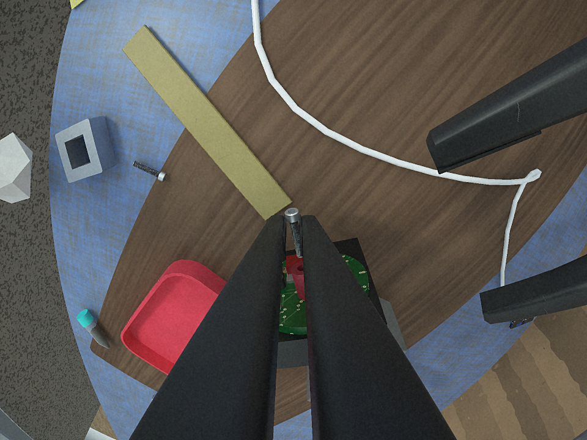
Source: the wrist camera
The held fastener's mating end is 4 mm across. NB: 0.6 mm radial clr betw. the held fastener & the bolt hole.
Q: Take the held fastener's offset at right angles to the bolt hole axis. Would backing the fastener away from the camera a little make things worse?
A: Yes
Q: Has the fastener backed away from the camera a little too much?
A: Yes
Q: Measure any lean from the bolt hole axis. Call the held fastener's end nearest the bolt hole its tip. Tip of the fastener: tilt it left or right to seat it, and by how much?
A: Right by 2°
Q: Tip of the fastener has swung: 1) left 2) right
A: 1
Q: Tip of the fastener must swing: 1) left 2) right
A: 2
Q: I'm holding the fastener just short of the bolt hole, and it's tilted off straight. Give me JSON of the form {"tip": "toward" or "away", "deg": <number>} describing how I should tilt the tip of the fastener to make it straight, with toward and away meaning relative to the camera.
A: {"tip": "toward", "deg": 8}
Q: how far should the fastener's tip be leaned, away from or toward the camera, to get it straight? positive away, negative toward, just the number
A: -8°
